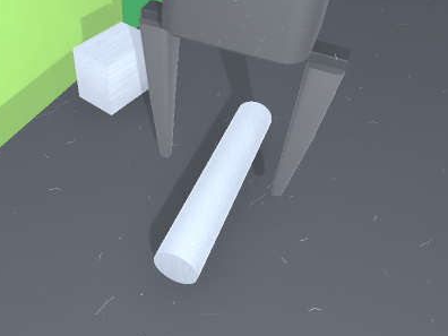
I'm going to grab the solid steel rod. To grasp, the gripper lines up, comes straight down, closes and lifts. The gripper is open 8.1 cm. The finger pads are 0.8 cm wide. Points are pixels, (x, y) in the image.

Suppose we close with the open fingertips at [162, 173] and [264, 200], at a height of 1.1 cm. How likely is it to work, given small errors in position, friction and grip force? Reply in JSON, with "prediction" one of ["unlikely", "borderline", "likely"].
{"prediction": "likely"}
